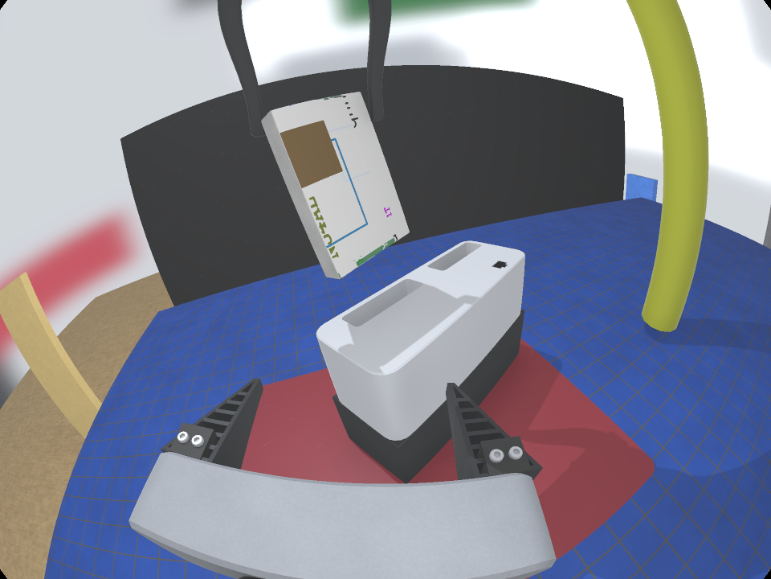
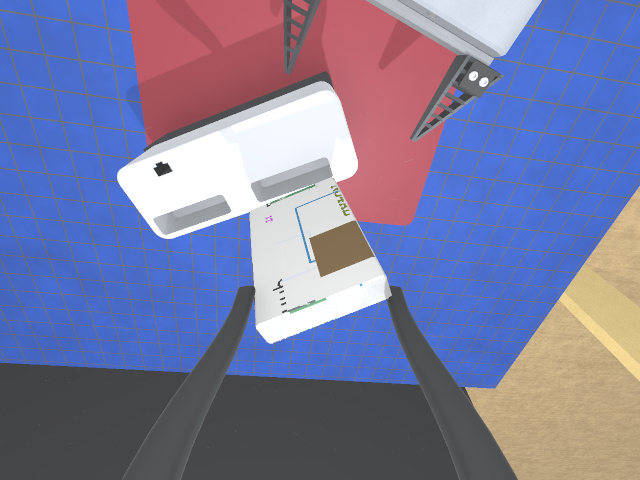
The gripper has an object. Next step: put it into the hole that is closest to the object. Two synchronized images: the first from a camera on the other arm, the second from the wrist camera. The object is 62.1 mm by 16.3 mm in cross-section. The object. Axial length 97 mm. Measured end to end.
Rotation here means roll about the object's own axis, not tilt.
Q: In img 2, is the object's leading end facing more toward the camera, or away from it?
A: Away
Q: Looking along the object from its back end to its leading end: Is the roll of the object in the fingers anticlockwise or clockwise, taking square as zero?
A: Anticlockwise
